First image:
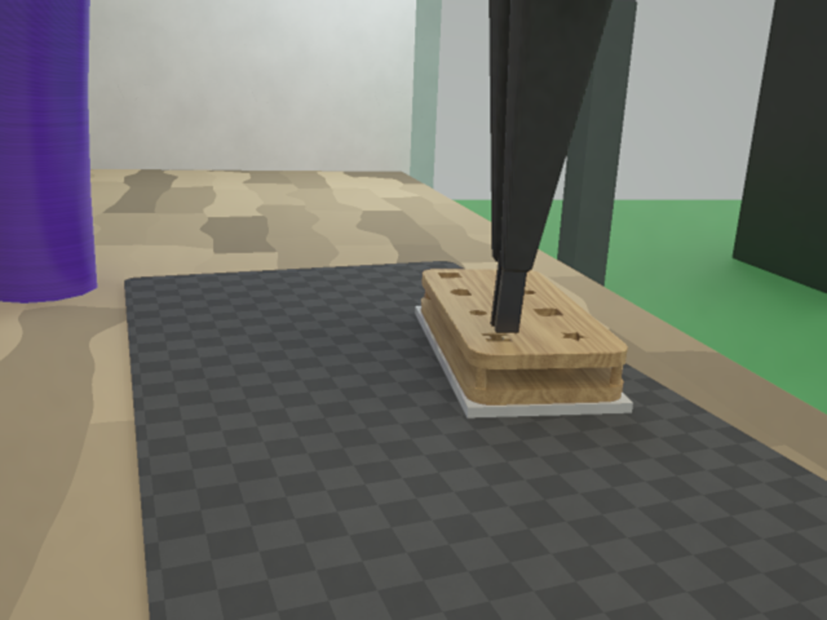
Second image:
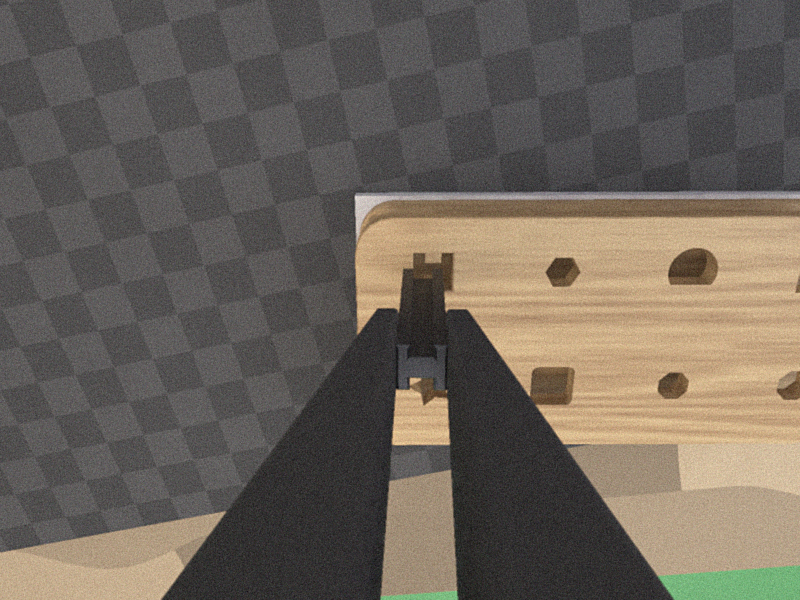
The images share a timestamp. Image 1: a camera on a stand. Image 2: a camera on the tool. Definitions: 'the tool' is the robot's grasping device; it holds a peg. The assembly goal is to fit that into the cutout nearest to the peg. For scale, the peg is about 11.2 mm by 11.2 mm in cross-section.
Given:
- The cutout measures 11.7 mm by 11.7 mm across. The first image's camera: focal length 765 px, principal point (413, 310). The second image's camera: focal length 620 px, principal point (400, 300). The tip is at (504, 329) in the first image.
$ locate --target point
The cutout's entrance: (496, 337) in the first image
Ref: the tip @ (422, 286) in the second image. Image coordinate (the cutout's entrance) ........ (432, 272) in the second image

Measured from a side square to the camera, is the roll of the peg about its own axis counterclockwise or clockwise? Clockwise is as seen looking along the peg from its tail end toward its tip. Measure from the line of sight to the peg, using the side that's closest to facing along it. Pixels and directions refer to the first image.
counterclockwise

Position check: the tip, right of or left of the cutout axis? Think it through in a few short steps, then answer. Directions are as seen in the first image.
Tip at (504, 329), cutout at (496, 337)
Gap along the axis ≈ 4.9 mm
Pushed straight in, it lands at (503, 339)
Its miss has a component of 6.8 px right
Scale that way ≈ 2.14 px/mm
Offset = 6.8 / 2.14 = 3.2 mm
Answer: right

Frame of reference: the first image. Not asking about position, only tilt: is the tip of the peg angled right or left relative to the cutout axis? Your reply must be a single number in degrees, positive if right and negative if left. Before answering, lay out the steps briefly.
Tip at (504, 329)
20 mm back along its center line: (509, 288)
If it were straight, that would be at (507, 288)
The difference has a component of 2.2 px right
At about 2.2 px/mm, that's 2.2 / 2.2 = 1.0 mm
Its tail end leans asin(1.0 / 20) = 3° that way, so its tip points left
Answer: -3
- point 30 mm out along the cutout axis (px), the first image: (501, 275)
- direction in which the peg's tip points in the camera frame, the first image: [-0.09, 0.94, 0.33]
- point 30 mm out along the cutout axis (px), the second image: (439, 311)
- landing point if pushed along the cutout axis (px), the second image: (422, 280)

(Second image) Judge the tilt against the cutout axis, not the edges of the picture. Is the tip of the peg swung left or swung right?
It's swung right.

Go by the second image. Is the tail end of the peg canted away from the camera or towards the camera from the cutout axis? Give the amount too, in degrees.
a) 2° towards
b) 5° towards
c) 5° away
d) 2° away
d

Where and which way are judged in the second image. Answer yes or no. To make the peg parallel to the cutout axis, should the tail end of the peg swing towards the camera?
yes
